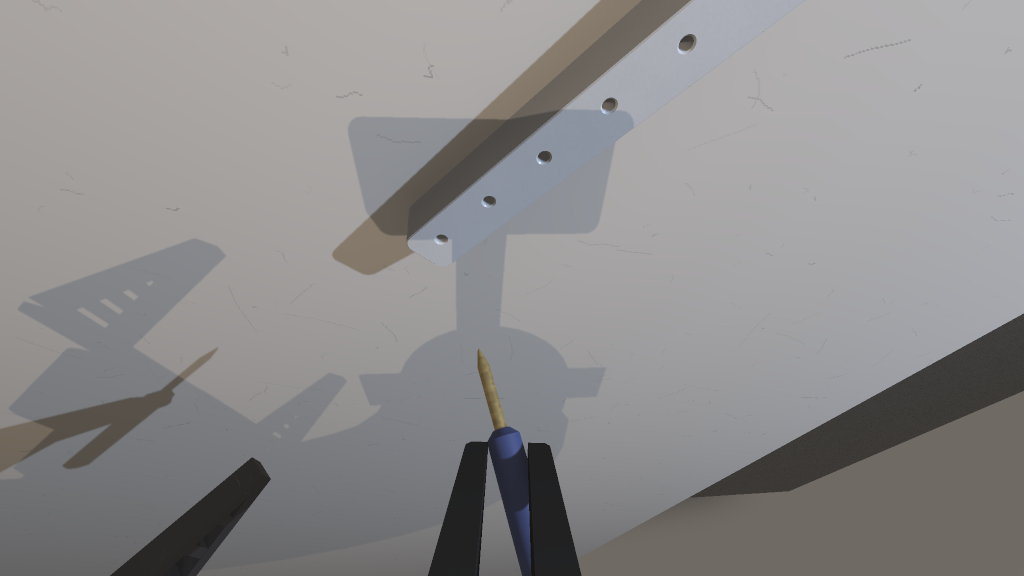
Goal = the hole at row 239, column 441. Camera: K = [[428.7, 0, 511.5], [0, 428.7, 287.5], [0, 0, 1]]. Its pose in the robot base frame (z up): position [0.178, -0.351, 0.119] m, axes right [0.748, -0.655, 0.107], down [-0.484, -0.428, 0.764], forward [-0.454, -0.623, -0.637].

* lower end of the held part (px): (478, 349)
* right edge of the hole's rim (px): (446, 239)
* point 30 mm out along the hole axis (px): (441, 314)
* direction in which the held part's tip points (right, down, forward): [-0.29, -0.87, 0.39]
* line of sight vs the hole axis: 43°
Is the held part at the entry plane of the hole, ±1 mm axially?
no
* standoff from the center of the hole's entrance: 41.3 mm
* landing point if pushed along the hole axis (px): (471, 241)
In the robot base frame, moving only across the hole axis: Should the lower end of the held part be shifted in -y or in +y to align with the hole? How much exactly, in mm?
+y, 7.5 mm
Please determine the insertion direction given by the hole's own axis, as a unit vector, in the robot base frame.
[0.00, 0.00, -1.00]
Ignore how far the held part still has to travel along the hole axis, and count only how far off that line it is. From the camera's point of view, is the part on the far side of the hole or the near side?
The far side
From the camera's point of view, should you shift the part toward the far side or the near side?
The near side
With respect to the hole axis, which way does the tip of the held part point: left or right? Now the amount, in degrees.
left, 12°
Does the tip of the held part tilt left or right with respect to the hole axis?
left
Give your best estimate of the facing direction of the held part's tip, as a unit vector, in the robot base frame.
[0.03, 0.32, -0.95]
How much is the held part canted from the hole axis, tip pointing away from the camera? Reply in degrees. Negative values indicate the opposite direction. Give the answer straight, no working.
-15
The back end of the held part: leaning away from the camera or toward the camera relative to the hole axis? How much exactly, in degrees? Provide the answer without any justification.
away, 15°
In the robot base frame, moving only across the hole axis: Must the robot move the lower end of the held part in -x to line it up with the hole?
yes
